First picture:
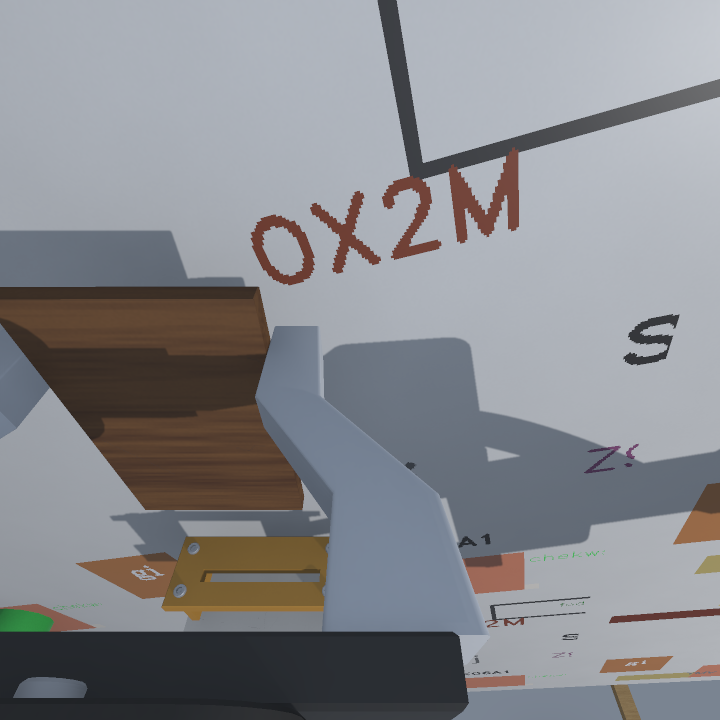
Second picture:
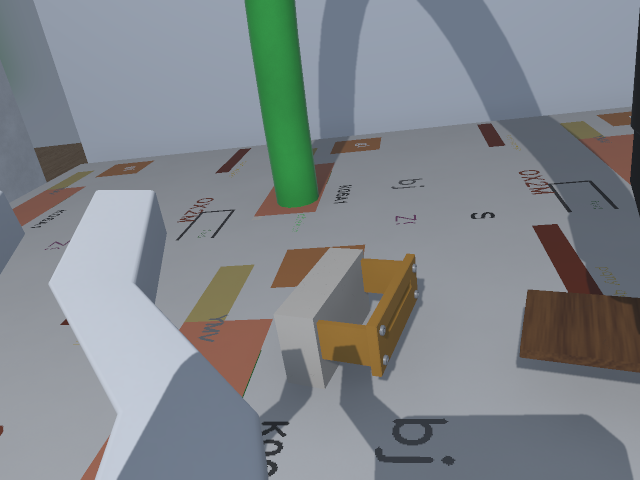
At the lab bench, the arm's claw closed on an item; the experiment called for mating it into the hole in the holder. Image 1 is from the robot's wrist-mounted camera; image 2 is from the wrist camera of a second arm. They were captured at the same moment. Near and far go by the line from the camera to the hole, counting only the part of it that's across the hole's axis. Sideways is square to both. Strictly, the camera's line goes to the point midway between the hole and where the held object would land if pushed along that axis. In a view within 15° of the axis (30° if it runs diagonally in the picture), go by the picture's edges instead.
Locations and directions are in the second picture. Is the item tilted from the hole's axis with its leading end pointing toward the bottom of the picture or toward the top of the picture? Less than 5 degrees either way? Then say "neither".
neither
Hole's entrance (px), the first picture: (260, 575)
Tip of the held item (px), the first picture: (226, 503)
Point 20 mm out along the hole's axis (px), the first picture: (250, 554)
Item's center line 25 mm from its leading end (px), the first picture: (202, 455)
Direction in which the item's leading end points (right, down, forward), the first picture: [0.00, 0.74, 0.67]
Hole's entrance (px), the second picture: (399, 307)
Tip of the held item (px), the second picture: (523, 320)
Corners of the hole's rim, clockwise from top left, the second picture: (410, 279), (411, 287), (385, 340), (384, 331)
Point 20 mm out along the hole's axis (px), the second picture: (440, 311)
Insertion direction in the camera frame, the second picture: [-0.91, -0.05, 0.41]
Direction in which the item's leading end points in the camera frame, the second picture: [-0.91, -0.04, 0.41]
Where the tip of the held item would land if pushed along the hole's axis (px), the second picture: (399, 307)
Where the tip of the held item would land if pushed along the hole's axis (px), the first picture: (260, 575)
